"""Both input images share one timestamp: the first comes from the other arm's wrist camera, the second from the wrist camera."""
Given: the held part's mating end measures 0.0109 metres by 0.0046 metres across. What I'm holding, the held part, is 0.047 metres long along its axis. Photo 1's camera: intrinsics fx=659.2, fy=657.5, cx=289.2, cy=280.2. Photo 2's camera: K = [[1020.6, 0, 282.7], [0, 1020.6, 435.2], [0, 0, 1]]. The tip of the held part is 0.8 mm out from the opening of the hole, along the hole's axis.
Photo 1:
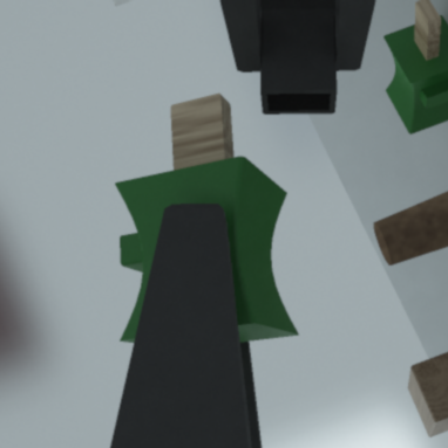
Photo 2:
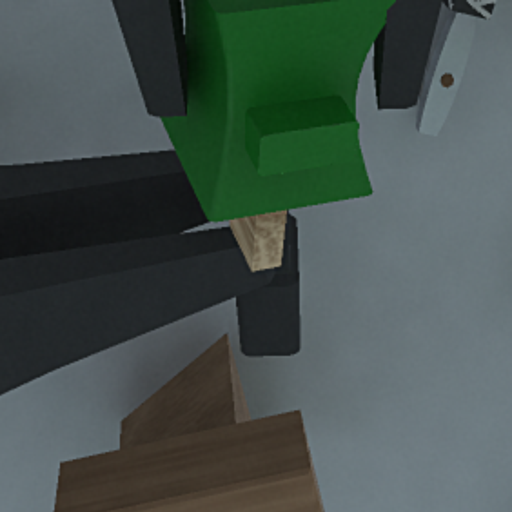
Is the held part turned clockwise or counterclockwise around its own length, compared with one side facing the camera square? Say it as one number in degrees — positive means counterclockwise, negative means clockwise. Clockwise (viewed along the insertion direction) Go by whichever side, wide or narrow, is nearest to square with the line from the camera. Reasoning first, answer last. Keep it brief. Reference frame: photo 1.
Across its leading end, its midline runs from [177, 109] to [224, 97]
Square to the camera, that would run from [173, 104] to [226, 102]
So it's rolled about 25° counterclockwise
Answer: +25
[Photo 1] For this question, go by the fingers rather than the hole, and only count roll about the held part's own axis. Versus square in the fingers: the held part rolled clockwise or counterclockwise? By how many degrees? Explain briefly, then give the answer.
Across its leading end, its midline runs from [177, 109] to [224, 97]
Square in the fingers, that would run from [174, 105] to [226, 101]
So it's rolled about 19° counterclockwise
Answer: counterclockwise, 19 degrees
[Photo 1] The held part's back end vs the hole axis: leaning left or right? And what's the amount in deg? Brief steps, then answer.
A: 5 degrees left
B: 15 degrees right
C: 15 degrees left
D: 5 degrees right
Leading end at [200, 103]
10 mm back along its center line: [203, 150]
If it were straight, that would be at [198, 148]
The difference has a component of 4.4 px right
At about 5.17 px/mm, that's 4.4 / 5.17 = 0.9 mm
Its back end leans asin(0.9 / 10) = 5° that way, so its leading end points left
Answer: D
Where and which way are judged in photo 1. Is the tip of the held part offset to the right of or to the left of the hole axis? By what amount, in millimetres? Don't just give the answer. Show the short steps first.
Leading end at [200, 103], hole at [298, 102]
Gap along the axis ≈ 0.8 mm
Pushed straight in, it lands at [200, 100]
Its miss has a component of 98.2 px left
Scale that way ≈ 5.02 px/mm
Offset = 98.2 / 5.02 = 19.6 mm
Answer: left, 19.6 mm
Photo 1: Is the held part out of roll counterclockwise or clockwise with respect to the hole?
counterclockwise
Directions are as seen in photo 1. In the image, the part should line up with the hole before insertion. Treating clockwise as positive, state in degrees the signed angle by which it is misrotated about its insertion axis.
-19°
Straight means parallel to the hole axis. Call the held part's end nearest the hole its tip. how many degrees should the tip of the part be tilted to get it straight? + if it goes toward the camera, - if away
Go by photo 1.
-6°
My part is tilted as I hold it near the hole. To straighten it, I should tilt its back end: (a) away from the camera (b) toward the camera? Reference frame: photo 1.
b
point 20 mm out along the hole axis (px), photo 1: [299, 193]
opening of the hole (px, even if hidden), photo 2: [261, 162]
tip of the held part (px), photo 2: [254, 246]
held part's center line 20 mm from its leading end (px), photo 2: [263, 137]
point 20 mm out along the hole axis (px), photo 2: [255, 59]
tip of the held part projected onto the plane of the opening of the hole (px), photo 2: [254, 250]
